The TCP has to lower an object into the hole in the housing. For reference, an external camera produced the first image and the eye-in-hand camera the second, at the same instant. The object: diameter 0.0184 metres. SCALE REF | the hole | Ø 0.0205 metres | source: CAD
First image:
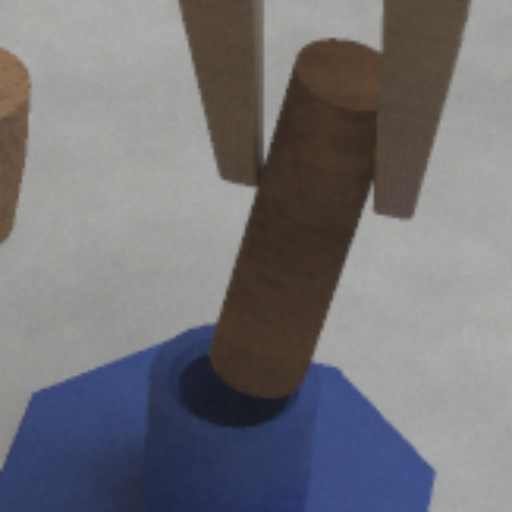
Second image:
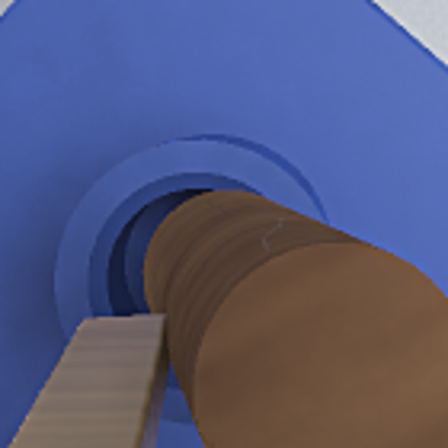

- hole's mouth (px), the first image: (234, 380)
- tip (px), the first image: (258, 360)
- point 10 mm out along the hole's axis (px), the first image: (238, 340)
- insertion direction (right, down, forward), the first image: [-0.07, 0.76, 0.65]
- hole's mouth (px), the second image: (196, 281)
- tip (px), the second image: (227, 274)
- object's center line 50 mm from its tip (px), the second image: (296, 345)
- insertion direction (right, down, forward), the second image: [-0.02, 0.05, 1.00]
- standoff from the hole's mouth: 5.0 mm
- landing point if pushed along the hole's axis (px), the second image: (230, 269)
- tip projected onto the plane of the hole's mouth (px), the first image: (256, 380)
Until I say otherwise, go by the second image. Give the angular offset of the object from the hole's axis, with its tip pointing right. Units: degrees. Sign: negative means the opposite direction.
-9
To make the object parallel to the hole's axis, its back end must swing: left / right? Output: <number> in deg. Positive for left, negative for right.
9
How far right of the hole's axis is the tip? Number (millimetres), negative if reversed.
3.8
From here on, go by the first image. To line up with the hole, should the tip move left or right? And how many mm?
left, 4.0 mm
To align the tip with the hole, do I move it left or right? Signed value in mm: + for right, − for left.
-4.0
